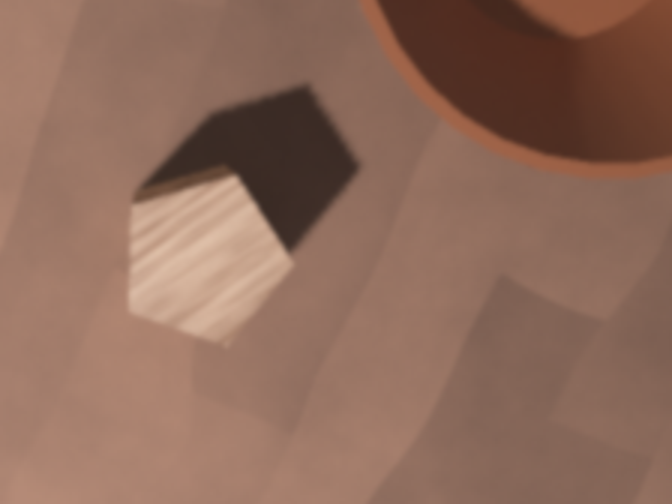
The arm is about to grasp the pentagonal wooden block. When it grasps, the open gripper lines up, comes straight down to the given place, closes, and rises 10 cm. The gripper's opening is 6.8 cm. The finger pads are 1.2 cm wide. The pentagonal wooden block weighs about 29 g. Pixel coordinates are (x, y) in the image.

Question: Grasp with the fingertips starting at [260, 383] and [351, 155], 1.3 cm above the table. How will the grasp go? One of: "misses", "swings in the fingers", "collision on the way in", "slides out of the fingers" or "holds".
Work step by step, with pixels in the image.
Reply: Way in: clear.
Between the pads: nothing. They close 0.3 cm to the side of it.
Answer: misses
